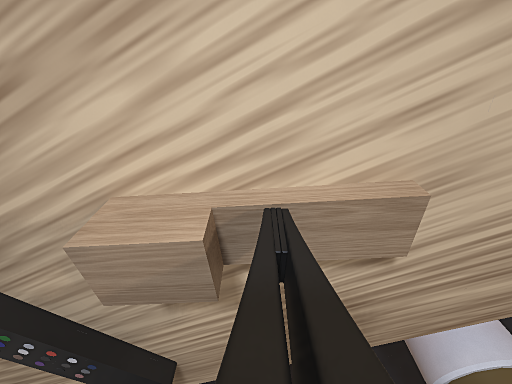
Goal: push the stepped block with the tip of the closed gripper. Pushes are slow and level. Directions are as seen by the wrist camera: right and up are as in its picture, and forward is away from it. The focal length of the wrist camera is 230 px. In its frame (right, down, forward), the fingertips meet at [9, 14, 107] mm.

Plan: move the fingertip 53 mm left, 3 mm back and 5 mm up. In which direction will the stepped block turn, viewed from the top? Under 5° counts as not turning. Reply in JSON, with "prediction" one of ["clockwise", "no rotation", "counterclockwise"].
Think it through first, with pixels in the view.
The push goes from [274, 221] to [158, 210].
In the view, it goes mostly left.
The center of mass is at [227, 237]. Projected to the push's height, it's at [225, 245].
The push's line passes above the center of mass.
Pushing left, above the center of mass, turns it counterclockwise.
Answer: {"prediction": "counterclockwise"}

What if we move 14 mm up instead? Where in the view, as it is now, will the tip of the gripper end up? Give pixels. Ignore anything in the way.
[274, 192]
